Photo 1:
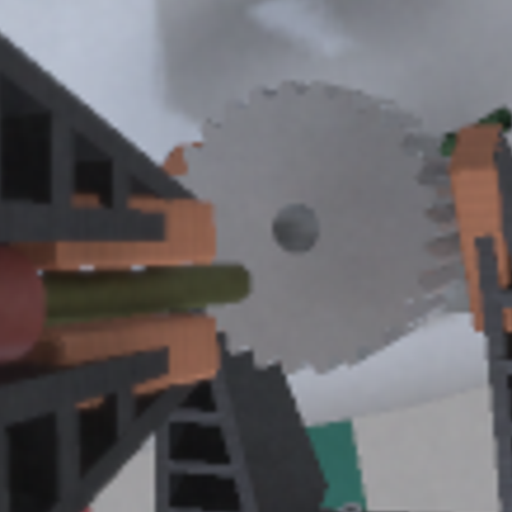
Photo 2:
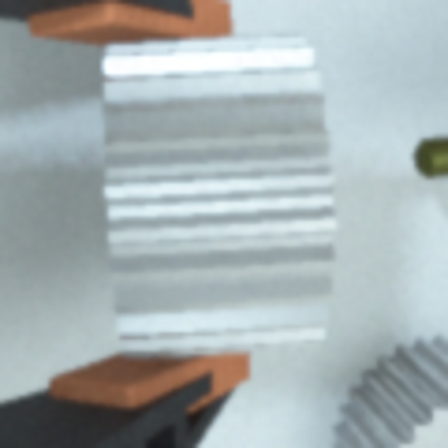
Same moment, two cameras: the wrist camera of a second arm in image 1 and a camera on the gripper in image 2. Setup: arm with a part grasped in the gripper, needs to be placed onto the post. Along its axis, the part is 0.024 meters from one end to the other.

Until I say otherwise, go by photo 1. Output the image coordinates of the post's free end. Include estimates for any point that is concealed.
(237, 282)

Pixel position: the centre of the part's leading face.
(296, 228)

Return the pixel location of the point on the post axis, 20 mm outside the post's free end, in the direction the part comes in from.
(299, 277)

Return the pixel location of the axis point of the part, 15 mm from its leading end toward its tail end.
(330, 223)

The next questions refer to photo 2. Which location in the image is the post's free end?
(417, 159)

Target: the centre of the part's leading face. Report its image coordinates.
(304, 190)

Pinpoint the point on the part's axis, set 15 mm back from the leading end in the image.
(186, 197)

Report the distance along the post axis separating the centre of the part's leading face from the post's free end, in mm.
13.1 mm

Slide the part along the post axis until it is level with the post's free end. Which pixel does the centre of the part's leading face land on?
(401, 179)

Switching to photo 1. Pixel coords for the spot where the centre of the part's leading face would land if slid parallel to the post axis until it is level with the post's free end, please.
(254, 227)

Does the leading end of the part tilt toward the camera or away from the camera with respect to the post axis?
Toward

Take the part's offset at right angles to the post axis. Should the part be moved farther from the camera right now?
Yes

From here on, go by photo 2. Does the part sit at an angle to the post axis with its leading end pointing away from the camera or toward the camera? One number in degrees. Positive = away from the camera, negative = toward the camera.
-3

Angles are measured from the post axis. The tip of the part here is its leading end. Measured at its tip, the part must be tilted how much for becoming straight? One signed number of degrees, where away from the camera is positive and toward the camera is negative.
+3°

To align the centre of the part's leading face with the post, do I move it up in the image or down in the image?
Up

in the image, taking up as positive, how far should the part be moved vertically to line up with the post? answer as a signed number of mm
+2.3 mm
